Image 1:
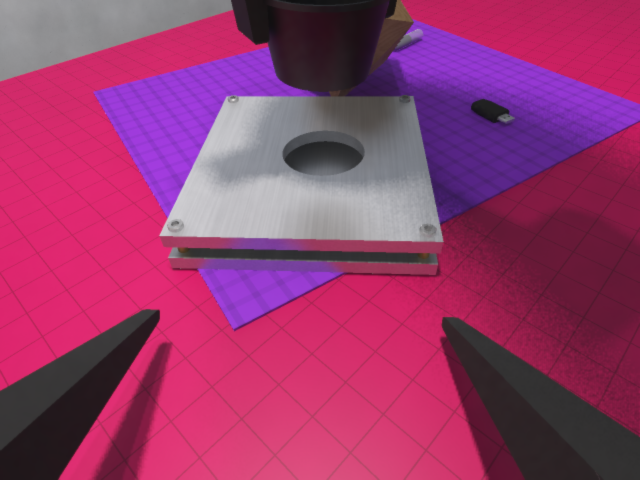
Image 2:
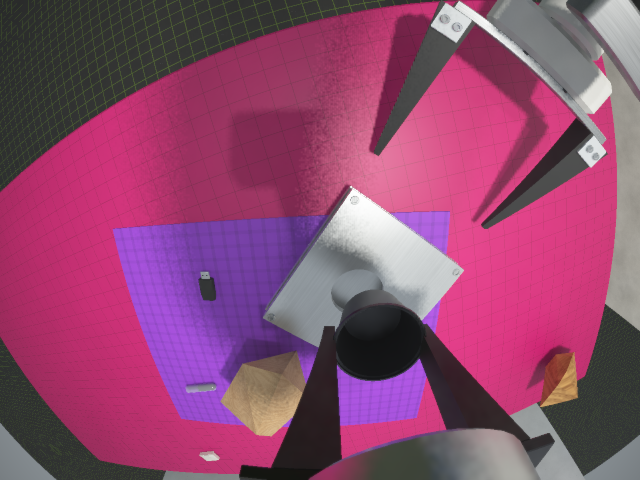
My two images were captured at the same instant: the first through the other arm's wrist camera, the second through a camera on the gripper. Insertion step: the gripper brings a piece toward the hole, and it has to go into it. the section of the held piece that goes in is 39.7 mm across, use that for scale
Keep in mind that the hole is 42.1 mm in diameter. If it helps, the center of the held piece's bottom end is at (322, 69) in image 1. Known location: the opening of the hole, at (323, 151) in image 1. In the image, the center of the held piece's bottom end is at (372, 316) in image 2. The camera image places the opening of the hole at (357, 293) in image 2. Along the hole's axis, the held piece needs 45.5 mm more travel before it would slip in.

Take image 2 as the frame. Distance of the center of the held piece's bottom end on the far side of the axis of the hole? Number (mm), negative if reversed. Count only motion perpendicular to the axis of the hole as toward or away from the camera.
-7
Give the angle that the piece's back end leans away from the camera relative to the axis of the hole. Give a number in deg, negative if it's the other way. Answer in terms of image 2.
-2.4
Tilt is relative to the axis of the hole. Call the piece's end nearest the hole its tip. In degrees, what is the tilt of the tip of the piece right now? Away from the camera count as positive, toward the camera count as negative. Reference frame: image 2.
+2.4°
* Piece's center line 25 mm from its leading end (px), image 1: (322, 5)
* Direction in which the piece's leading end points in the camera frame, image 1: [0.00, 0.70, 0.71]
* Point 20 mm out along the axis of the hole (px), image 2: (360, 306)
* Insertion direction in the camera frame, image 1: [0.03, 0.72, 0.69]
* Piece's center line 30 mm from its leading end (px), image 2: (379, 343)
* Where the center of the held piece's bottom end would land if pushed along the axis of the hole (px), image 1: (324, 161)
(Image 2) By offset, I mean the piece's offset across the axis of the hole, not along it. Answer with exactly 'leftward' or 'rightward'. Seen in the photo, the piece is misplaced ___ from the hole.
rightward
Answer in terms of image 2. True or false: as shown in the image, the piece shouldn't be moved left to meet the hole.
False
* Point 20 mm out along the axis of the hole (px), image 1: (322, 115)
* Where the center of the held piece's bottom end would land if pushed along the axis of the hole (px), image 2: (363, 284)
